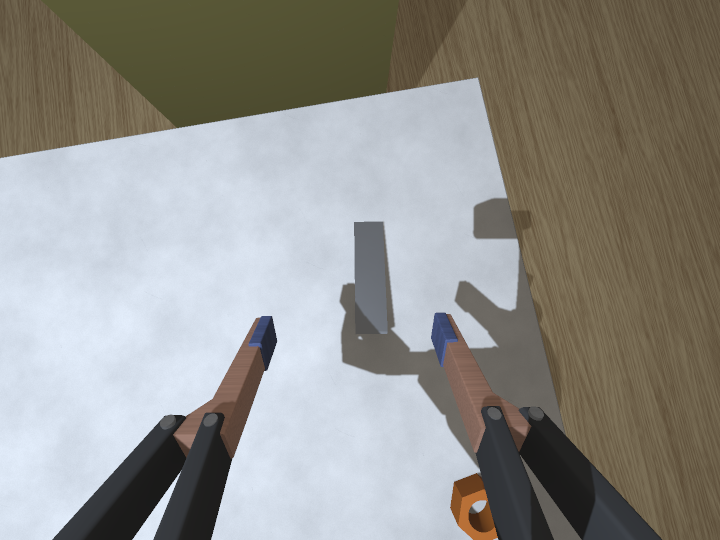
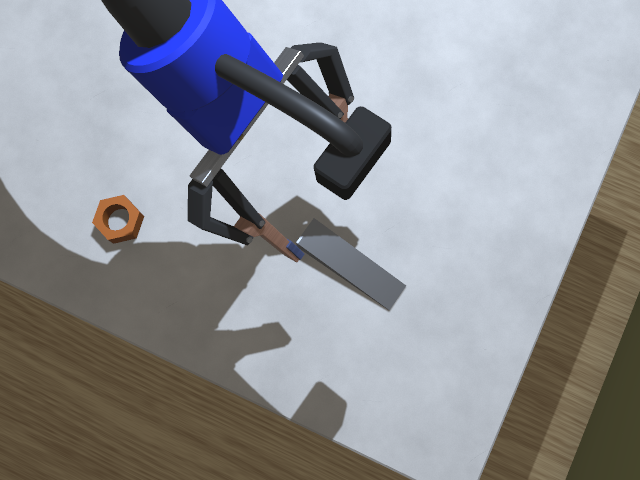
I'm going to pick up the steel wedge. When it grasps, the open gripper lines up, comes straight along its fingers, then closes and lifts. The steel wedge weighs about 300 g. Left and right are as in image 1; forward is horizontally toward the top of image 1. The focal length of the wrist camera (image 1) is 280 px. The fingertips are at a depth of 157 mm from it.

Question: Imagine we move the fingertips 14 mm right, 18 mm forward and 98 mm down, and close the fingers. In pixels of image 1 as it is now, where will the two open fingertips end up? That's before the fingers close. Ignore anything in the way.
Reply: (322, 296) and (418, 295)

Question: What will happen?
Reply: It's held firmly, and lifts cleanly.

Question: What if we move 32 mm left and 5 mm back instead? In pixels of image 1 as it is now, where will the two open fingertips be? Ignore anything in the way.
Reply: (217, 338) and (376, 335)
